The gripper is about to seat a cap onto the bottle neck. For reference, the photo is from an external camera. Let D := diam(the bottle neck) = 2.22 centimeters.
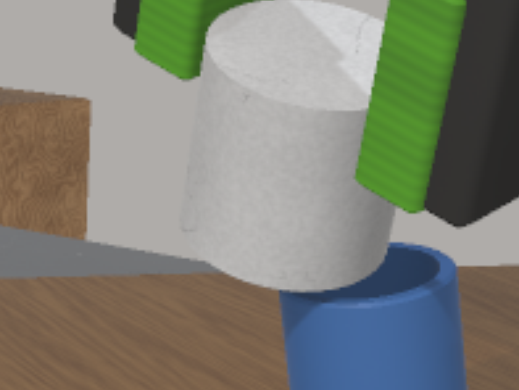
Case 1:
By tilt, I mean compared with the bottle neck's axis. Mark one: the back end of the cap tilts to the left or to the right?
right
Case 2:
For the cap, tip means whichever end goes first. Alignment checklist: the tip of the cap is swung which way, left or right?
left
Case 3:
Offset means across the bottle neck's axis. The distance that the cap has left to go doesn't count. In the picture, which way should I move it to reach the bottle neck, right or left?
right
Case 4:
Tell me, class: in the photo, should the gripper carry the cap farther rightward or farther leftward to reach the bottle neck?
It should carry it farther rightward.
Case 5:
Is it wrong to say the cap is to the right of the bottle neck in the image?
Yes
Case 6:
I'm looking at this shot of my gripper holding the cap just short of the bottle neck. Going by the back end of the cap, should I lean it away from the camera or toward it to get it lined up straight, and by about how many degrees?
Away from the camera, 15.2°
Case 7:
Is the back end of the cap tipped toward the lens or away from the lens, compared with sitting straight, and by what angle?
Toward the lens, 15.2°
